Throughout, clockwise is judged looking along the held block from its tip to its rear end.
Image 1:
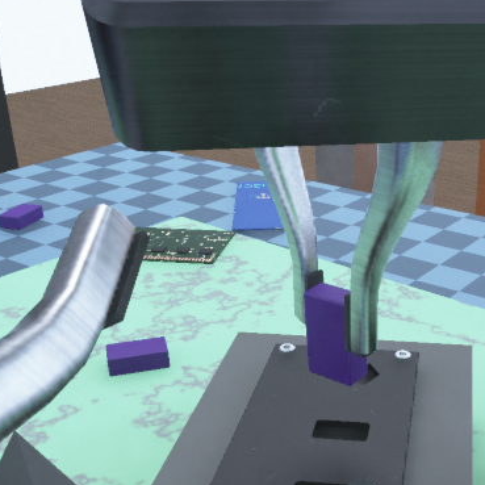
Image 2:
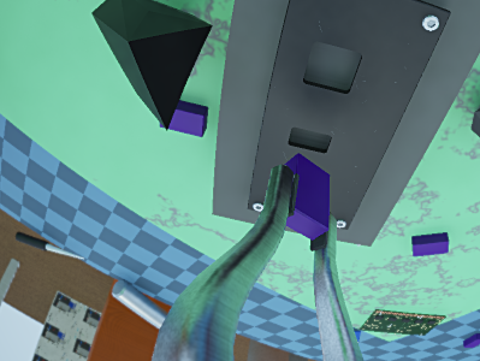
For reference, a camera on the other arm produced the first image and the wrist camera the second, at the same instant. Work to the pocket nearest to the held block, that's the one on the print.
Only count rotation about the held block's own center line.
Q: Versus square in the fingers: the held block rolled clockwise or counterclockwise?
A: Clockwise

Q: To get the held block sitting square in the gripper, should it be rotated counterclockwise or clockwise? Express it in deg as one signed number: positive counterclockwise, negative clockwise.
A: 15
